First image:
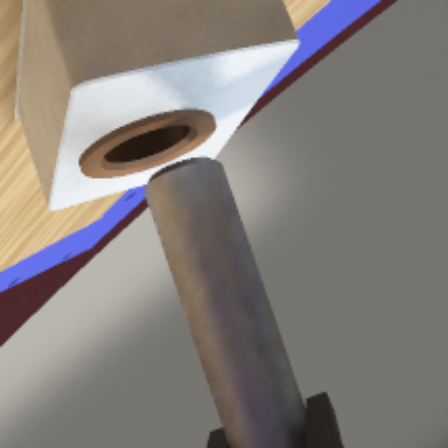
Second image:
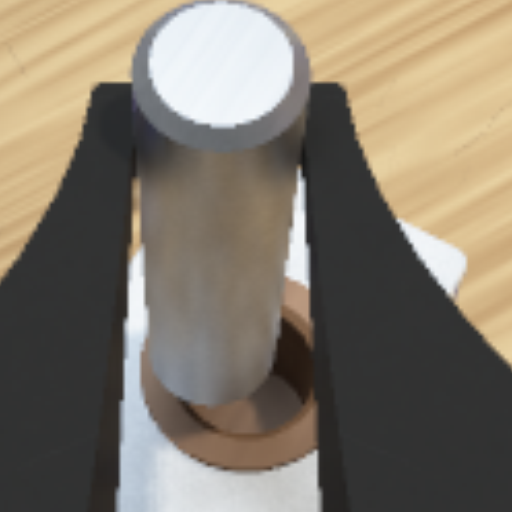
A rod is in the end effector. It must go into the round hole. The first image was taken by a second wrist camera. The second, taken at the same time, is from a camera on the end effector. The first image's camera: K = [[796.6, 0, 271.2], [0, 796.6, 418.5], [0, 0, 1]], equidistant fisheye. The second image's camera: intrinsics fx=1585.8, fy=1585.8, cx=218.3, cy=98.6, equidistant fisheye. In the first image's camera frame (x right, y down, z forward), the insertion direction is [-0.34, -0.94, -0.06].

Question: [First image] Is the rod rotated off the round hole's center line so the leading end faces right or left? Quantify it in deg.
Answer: right, 1°
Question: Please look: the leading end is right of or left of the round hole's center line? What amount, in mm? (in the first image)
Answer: right, 5.2 mm
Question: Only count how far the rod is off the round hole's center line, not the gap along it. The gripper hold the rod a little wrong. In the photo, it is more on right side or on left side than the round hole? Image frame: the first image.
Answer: Right side
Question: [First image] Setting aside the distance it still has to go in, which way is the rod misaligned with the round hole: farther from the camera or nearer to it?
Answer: Nearer
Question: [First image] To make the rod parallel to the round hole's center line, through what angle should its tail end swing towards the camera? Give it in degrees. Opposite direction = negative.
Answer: 0
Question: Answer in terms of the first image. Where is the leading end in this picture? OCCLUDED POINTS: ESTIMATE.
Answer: (180,170)
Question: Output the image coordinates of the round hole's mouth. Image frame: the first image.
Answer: (149,148)
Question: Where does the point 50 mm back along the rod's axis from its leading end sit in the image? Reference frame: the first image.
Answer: (249,374)
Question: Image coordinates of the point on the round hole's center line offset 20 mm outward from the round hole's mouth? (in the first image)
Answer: (176,225)
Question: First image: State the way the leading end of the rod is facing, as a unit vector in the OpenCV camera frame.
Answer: [-0.32, -0.95, -0.06]
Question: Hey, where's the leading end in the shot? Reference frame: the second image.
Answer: (211,350)
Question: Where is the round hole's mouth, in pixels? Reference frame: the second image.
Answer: (247,366)
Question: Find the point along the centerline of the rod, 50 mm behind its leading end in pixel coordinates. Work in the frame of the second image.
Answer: (216,203)
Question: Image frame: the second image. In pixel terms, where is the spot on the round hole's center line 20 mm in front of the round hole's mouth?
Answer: (249,317)
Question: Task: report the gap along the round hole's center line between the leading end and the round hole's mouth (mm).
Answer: 8.3 mm
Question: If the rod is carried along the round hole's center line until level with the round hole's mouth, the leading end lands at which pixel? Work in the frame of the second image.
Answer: (211,370)
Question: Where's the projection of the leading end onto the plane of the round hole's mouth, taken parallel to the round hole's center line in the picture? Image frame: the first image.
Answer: (169,139)
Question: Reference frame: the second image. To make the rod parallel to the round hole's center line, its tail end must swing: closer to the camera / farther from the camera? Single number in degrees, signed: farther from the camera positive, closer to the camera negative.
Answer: 0
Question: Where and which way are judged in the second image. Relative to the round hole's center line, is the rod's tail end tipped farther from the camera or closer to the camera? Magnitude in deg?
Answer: 0°
